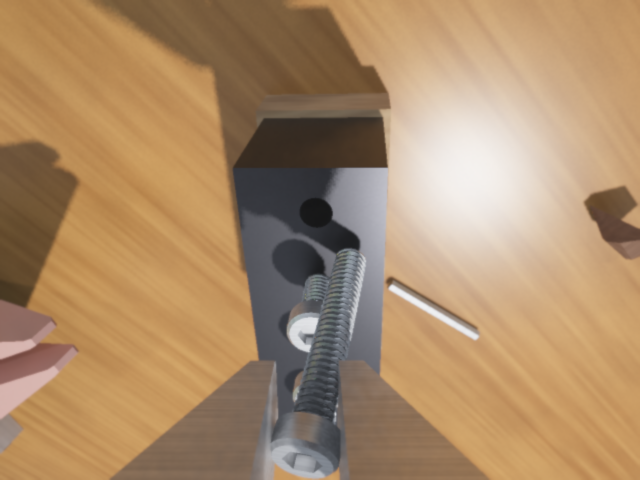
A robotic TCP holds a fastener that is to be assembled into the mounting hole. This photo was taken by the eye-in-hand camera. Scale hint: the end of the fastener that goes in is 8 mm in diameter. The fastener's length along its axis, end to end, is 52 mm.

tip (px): (351, 259)
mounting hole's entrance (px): (316, 213)
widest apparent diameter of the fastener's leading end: 31 px
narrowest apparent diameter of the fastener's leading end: 22 px
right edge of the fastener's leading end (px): (366, 262)
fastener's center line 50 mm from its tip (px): (304, 450)
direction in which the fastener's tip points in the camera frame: [0.21, -0.63, 0.75]
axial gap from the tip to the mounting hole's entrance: 4 mm
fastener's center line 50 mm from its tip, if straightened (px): (341, 428)
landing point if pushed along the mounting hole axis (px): (351, 250)
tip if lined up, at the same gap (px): (314, 220)
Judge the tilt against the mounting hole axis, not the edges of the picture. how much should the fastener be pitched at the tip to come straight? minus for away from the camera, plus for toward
-10°
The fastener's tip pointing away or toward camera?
toward
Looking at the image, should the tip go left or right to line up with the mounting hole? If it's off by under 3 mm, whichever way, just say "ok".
left
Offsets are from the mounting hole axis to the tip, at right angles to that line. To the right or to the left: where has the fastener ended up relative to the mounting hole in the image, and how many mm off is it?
To the right, 10 mm
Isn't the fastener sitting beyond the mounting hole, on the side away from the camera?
Yes
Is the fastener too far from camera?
Yes
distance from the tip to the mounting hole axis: 14 mm
